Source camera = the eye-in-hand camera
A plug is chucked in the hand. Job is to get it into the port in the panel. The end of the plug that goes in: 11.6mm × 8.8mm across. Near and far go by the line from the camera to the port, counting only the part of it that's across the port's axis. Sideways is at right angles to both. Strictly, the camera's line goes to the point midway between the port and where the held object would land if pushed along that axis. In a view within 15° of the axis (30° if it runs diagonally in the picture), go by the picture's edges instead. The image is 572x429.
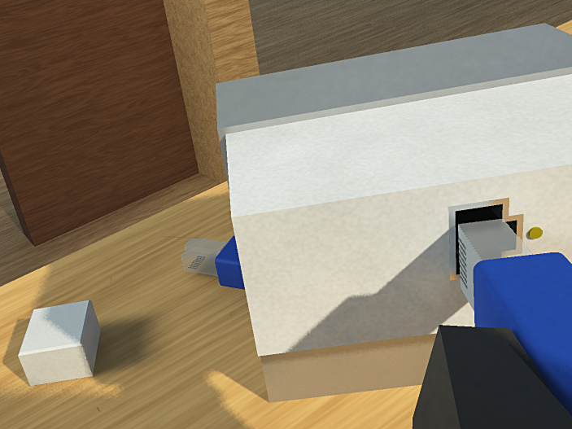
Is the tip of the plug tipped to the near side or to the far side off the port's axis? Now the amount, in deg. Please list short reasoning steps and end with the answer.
Tip at (480, 253)
20 mm back along its center line: (532, 329)
If it were straight, that would be at (540, 337)
The difference has a component of 10.2 px to the near side
At about 5.96 px/mm, that's 10.2 / 5.96 = 1.7 mm
Its back end leans asin(1.7 / 20) = 5° that way, so its tip points to the far side
So: 5 deg to the far side

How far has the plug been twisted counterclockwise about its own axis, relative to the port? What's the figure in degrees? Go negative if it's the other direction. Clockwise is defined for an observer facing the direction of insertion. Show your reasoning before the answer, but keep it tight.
Across its tip, its midline runs from (451, 256) to (510, 249)
Matched to the port, that would run from (451, 256) to (510, 249)
So it's rolled about 0°
So: 0

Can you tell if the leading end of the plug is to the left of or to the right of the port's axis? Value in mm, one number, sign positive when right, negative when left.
-0.9

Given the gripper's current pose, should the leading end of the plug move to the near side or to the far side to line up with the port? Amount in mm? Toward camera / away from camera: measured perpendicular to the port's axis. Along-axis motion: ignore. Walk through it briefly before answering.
Tip at (480, 253), port at (478, 240)
Gap along the axis ≈ 1.0 mm
Pushed straight in, it lands at (478, 249)
Its miss has a component of 8.1 px to the far side
Scale that way ≈ 5.19 px/mm
Offset = 8.1 / 5.19 = 1.6 mm
So: 1.6 mm to the near side

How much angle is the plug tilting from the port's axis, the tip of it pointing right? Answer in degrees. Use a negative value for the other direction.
1
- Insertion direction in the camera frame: [0.04, -0.44, 0.90]
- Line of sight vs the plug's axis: 34 deg
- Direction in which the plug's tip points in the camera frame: [0.11, -0.39, 0.91]
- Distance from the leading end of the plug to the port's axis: 1.8 mm
